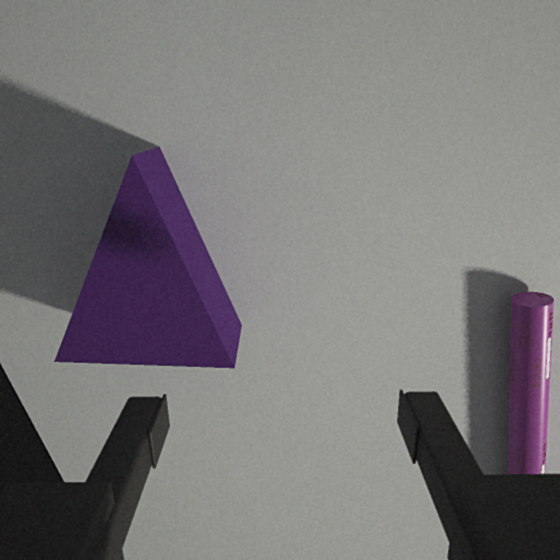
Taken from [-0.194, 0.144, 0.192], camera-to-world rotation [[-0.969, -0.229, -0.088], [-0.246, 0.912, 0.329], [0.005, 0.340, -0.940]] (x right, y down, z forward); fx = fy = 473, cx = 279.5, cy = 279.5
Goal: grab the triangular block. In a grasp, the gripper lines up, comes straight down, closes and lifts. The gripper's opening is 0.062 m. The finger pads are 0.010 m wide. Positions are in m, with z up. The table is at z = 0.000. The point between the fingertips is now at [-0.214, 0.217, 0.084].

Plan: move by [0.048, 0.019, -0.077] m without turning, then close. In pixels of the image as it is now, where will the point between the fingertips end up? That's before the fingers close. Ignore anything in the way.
[161, 314]

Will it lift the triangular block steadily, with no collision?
No.

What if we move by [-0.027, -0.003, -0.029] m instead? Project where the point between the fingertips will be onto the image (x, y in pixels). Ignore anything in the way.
[364, 364]

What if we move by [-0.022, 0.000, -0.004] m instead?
[358, 415]

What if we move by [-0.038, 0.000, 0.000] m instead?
[414, 435]

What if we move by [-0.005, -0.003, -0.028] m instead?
[298, 352]
